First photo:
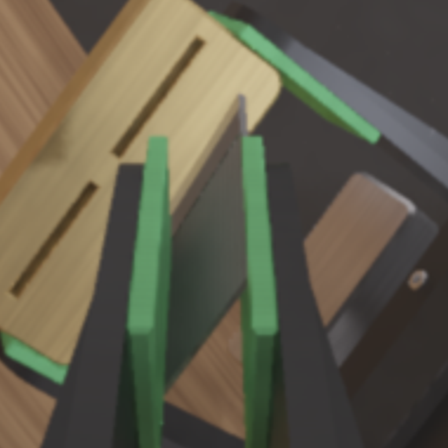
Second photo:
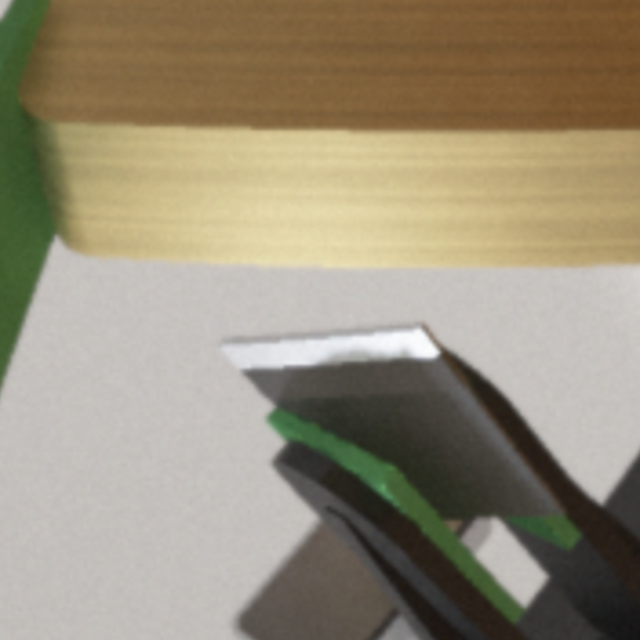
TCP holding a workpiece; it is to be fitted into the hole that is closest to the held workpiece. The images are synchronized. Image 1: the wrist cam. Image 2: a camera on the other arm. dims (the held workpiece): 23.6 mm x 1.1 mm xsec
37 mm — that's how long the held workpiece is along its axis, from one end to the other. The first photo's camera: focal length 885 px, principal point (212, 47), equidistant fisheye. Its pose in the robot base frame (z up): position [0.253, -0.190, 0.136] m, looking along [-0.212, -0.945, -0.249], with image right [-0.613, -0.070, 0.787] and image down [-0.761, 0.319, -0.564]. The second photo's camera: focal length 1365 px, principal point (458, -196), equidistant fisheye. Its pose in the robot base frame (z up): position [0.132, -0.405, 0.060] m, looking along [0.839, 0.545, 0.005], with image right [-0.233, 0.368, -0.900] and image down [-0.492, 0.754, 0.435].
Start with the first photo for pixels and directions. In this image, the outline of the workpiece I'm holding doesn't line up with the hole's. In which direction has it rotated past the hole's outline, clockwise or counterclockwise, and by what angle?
Counterclockwise, 12°.
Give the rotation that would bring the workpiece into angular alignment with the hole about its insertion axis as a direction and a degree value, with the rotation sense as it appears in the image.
clockwise 12 deg
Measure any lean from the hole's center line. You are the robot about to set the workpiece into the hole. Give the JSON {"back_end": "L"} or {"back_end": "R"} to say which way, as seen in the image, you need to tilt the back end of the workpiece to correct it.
{"back_end": "R"}
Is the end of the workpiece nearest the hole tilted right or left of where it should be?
right
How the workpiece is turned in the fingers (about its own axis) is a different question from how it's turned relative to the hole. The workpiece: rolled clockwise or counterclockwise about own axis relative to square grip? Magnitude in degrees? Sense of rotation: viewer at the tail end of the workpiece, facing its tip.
28° clockwise
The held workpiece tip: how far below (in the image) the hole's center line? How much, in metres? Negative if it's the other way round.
0.0053
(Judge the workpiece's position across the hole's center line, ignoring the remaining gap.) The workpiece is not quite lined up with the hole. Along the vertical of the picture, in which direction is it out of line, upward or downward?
Downward
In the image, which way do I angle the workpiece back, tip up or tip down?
Tip down
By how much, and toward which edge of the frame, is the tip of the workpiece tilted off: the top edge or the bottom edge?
20° toward the top edge
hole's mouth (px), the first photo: (158, 97)
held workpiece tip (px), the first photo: (201, 159)
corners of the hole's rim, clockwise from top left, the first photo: (196, 36), (205, 42), (119, 158), (110, 152)
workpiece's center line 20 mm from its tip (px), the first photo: (199, 247)
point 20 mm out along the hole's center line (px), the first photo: (182, 116)
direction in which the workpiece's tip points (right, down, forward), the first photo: [0.00, -0.43, 0.90]
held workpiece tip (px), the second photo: (316, 335)
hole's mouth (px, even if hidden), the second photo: (265, 123)
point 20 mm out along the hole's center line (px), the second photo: (284, 267)
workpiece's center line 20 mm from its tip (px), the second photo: (405, 441)
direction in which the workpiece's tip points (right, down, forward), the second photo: [-0.41, -0.81, -0.43]
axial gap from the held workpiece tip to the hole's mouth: 0.0251 m
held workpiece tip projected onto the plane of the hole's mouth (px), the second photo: (296, 161)
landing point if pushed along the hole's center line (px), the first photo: (168, 128)
